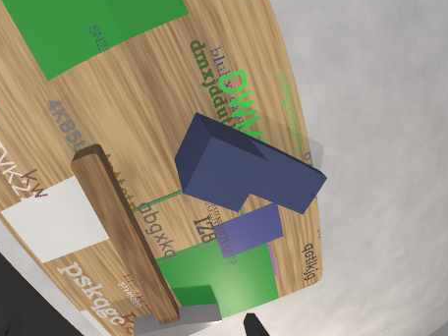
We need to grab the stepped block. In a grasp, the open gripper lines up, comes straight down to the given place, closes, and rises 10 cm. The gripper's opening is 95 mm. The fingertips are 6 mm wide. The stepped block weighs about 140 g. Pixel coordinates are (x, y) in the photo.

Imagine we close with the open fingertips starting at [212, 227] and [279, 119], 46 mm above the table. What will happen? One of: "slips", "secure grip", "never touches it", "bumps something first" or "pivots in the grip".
secure grip
